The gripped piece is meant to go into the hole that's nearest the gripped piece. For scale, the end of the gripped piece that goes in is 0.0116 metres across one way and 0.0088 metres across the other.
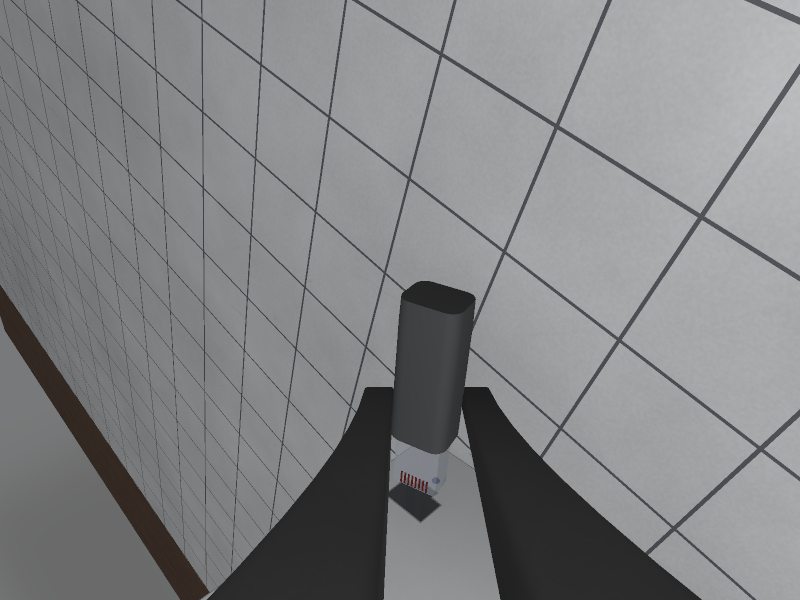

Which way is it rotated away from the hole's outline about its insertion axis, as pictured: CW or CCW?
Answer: CCW

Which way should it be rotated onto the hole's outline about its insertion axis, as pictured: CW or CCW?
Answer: CW

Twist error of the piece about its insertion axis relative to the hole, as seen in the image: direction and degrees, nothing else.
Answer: counterclockwise 16°

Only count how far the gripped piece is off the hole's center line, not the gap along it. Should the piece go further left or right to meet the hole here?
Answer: left

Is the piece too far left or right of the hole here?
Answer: right

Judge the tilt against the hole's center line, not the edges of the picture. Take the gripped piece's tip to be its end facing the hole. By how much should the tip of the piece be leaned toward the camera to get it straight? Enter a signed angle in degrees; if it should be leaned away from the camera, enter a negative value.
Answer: -3°

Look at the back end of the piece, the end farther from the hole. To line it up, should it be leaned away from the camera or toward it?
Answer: Toward it

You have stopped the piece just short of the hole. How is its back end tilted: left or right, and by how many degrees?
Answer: Right, 4°

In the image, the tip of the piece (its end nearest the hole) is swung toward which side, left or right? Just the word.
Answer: left

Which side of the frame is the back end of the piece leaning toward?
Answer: Right

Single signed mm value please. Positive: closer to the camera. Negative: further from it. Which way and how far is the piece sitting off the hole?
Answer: -2.0

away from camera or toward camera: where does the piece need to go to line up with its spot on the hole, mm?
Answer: toward camera, 2.0 mm
